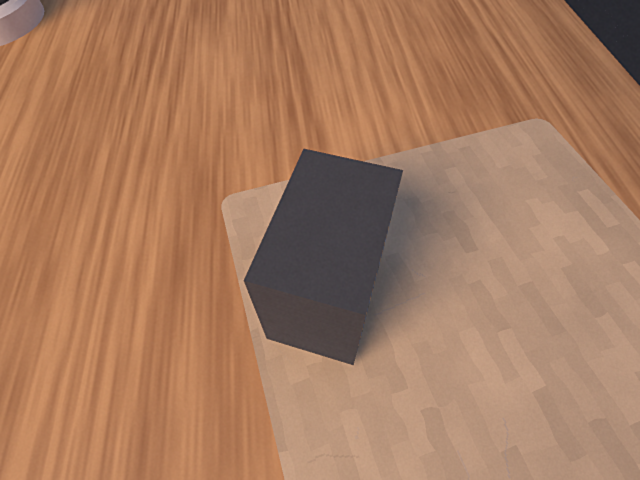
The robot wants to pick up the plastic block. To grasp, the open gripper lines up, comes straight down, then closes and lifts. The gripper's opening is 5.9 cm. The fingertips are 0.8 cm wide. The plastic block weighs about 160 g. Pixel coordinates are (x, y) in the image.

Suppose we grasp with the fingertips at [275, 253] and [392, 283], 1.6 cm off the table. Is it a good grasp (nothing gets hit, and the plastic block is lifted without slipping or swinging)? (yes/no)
yes
